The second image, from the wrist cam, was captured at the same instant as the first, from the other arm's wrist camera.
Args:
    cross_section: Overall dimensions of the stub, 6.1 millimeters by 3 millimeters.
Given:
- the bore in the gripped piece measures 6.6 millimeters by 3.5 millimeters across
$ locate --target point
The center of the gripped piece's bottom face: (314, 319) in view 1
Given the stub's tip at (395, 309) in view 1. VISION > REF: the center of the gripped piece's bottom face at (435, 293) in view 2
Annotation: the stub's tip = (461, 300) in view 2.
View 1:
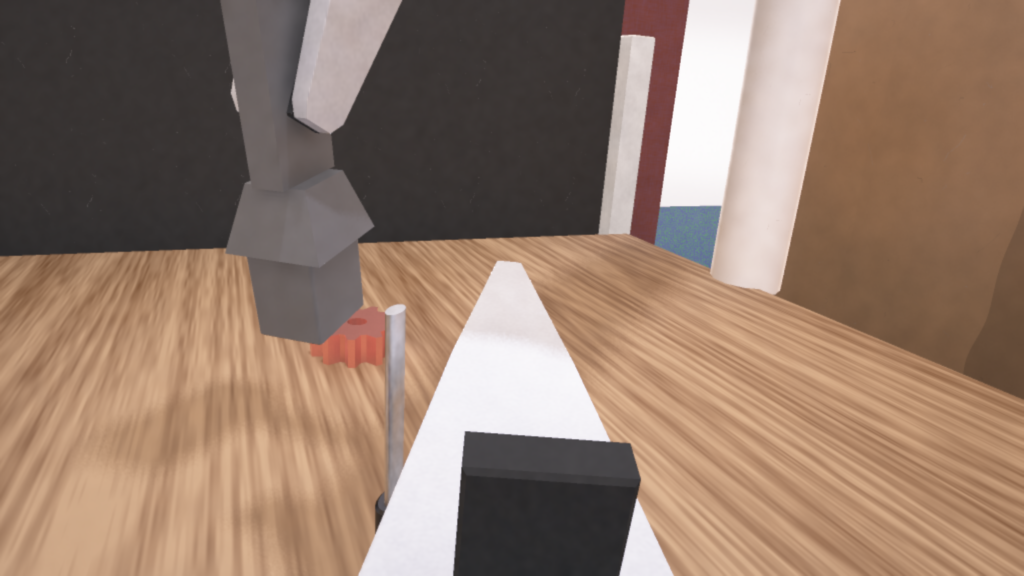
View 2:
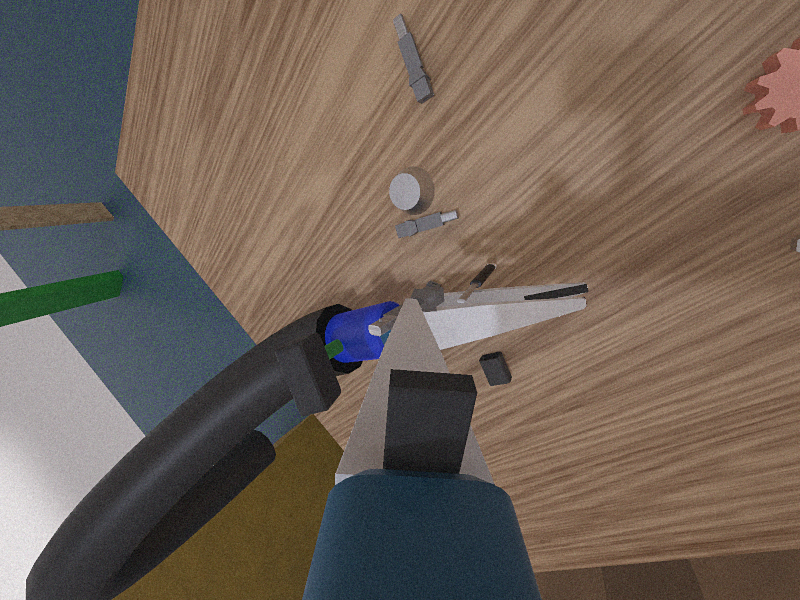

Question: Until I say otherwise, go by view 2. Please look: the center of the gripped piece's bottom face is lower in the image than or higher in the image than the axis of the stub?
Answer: higher
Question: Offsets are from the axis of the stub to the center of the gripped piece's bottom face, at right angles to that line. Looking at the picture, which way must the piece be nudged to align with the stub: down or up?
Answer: Down
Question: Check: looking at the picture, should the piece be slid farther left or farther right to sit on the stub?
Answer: Farther right
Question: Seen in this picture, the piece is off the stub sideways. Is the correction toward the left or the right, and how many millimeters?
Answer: Toward the right, 17.7 mm
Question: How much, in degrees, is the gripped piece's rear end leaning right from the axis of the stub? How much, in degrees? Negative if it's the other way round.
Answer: -9
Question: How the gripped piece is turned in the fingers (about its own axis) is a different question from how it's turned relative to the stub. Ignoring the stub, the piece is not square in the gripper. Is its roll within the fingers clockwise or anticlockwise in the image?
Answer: Anticlockwise
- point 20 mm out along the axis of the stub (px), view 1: (396, 200)
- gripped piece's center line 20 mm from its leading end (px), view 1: (298, 196)
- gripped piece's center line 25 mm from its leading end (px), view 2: (415, 305)
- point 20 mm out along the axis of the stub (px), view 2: (452, 311)
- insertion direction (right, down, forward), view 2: [0.43, -0.33, 0.84]
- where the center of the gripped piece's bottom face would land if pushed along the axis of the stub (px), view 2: (437, 292)
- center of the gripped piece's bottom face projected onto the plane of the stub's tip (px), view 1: (315, 338)
